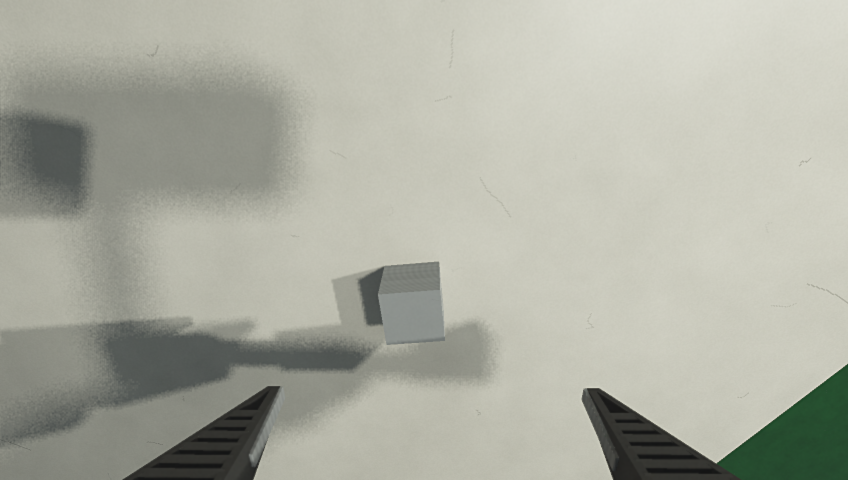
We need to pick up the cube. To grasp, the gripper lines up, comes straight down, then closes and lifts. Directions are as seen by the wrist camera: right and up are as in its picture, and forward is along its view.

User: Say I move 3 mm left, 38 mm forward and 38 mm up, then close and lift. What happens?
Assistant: The fingers miss it, and close on air.
